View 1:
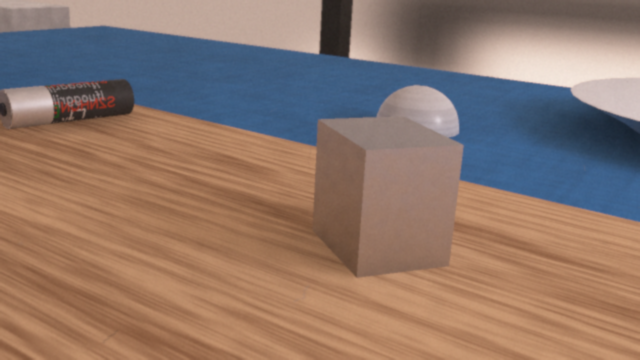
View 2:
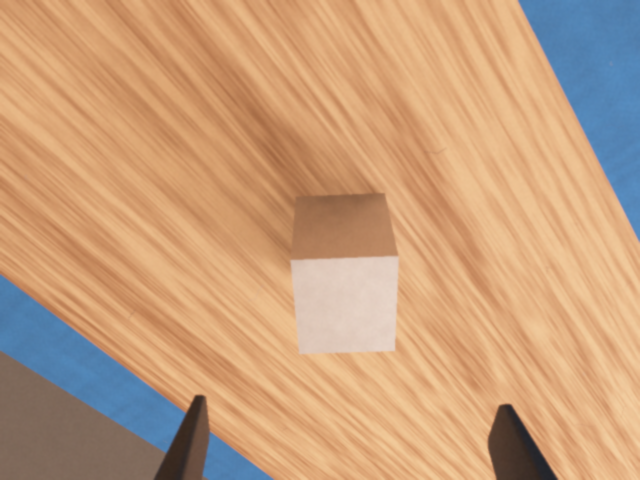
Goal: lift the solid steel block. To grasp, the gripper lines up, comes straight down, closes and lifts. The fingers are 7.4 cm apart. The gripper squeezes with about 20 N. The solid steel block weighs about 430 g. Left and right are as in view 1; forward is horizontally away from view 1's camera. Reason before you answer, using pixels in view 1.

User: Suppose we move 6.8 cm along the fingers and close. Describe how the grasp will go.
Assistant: Open fingertips: (273, 204) and (478, 194)
Their height above the table: 1.8 cm
Way in: clear.
The fingers overlap it by 2.4 cm from their tips.
Width at the pads: 3.4 cm
Once gripped, the pads press on it head-on.
Weight: about 430 g
Center of mass: (382, 191), 0.1 cm horizontally from the middle of where it's gripped
The pads can hold that.
Answer: It's held firmly, and lifts cleanly.
